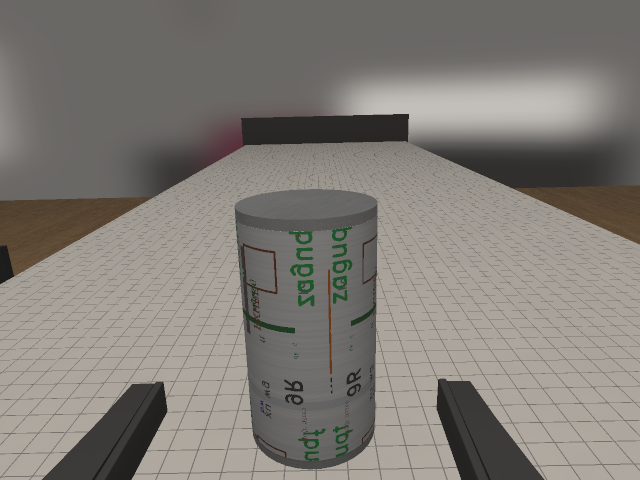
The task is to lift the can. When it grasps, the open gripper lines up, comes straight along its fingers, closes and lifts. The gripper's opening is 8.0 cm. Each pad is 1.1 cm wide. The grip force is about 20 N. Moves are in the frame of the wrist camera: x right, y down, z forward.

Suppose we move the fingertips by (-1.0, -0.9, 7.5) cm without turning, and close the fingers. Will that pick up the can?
No.

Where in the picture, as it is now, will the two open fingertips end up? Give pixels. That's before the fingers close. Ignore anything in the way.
(199, 319) and (372, 317)

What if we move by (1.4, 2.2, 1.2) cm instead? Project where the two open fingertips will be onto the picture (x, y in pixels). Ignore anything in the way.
(223, 451) and (472, 449)

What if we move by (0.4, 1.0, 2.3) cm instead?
(199, 401) and (431, 399)

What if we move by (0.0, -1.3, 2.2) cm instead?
(187, 335) and (420, 333)

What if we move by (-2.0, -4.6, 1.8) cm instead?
(125, 239) and (364, 235)

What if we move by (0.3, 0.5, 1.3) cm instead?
(189, 397) and (436, 395)
